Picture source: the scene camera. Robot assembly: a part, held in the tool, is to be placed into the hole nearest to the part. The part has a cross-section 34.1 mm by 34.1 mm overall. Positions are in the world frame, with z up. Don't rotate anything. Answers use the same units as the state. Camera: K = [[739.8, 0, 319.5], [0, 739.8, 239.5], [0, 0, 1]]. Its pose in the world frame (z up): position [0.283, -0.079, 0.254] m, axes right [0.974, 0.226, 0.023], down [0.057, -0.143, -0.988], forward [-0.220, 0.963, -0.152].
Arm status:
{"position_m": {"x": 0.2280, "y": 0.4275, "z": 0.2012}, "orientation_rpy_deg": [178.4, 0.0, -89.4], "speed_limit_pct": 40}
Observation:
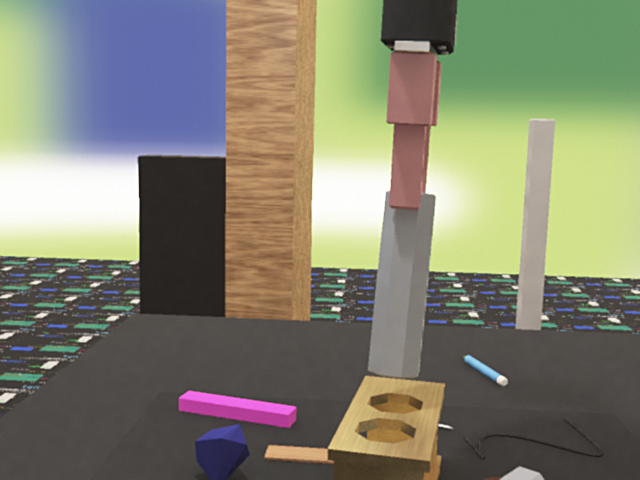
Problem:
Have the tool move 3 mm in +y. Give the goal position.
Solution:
{"x": 0.2280, "y": 0.4305, "z": 0.2012}
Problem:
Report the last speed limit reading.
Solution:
40%
